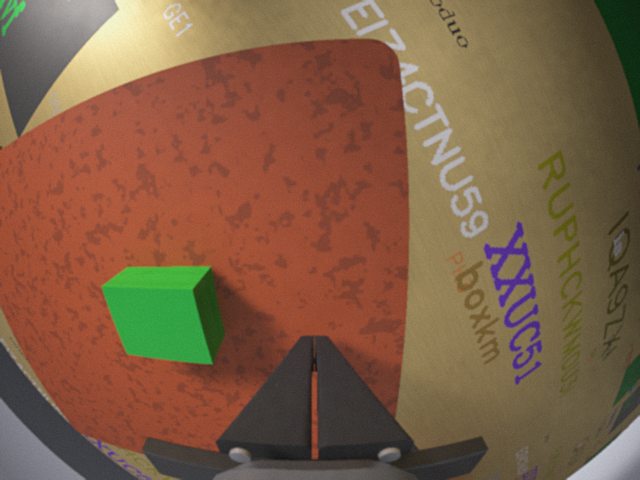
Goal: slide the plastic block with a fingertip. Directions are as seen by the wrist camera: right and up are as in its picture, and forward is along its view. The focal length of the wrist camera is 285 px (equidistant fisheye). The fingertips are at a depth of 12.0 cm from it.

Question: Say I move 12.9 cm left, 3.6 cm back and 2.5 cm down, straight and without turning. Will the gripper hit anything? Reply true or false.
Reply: true

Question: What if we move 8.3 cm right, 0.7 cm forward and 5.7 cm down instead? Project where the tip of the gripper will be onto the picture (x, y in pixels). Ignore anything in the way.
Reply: (461, 416)
